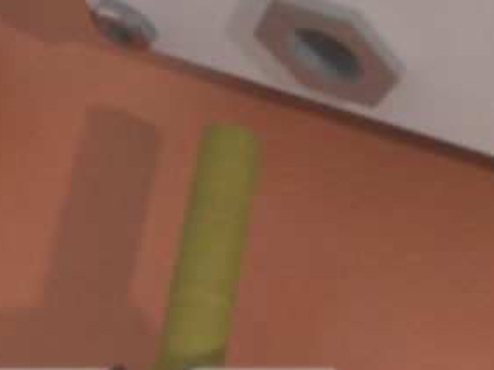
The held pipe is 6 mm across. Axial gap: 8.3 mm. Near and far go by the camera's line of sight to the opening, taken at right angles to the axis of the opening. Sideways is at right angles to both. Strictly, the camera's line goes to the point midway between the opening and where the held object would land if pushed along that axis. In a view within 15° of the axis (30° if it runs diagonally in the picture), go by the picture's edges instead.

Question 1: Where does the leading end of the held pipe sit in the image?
(232,140)
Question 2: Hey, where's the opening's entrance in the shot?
(326,56)
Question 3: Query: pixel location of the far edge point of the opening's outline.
(315,73)
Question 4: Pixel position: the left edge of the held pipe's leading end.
(201,130)
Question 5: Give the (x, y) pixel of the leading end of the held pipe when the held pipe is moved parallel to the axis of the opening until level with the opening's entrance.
(267,78)
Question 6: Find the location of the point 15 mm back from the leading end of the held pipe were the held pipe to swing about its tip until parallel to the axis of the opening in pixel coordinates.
(162,259)
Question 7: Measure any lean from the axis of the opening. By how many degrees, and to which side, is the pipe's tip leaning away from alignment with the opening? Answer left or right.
15.3 degrees, left
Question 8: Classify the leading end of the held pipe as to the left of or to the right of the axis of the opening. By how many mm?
4 mm left
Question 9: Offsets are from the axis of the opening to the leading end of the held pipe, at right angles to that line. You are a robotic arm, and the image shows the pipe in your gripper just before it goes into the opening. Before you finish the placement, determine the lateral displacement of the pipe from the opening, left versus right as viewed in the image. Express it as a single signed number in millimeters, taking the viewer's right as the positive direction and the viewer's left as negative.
-4 mm
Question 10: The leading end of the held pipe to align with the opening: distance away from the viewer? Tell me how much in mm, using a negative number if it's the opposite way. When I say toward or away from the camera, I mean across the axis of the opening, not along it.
-10
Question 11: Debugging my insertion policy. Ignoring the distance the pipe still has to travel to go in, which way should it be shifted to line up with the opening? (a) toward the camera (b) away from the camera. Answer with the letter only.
a
